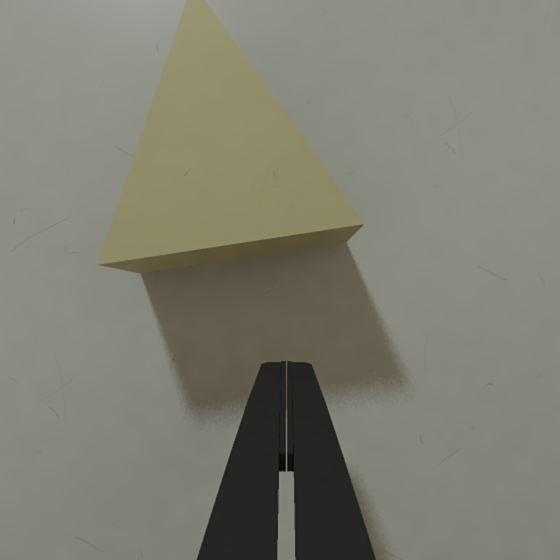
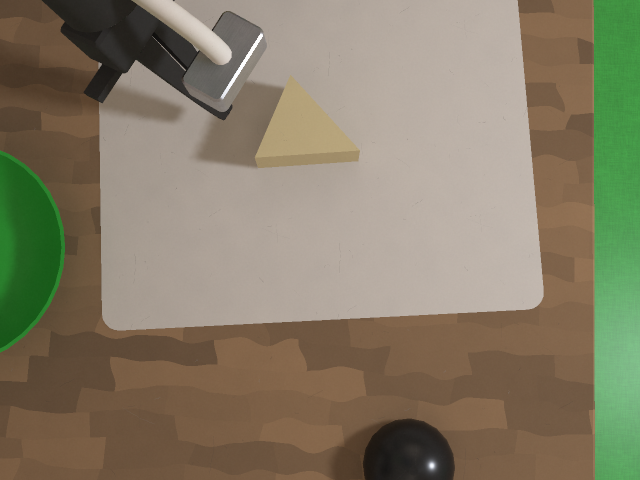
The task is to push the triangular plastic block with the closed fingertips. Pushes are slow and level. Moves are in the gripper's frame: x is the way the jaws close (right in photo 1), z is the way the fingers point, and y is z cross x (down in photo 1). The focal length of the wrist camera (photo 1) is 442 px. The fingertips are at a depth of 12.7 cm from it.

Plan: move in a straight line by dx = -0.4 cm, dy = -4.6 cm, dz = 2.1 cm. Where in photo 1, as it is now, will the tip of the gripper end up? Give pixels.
(272, 192)

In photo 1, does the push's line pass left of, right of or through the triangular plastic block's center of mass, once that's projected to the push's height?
Right of it

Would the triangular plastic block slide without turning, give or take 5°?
No
